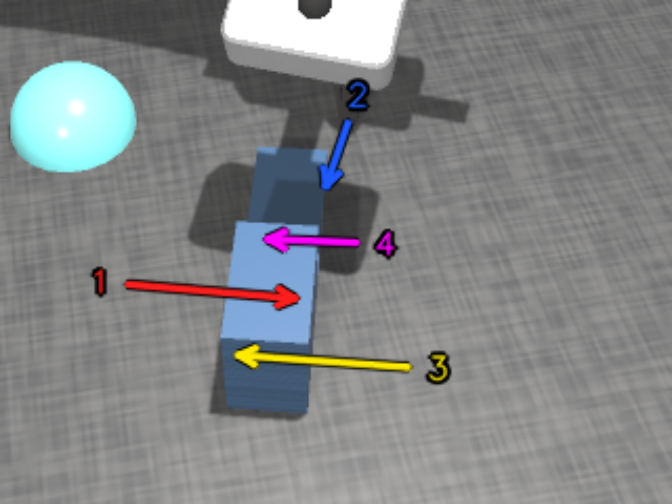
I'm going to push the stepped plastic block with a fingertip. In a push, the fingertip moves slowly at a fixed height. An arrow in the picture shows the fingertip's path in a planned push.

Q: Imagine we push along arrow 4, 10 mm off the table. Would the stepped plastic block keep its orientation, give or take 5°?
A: No.

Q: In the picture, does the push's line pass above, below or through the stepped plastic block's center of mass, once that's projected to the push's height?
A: Above it

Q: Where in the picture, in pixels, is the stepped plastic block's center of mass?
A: [276, 290]

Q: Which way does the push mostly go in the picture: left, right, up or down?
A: left

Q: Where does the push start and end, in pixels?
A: From [356, 242] to [268, 239]
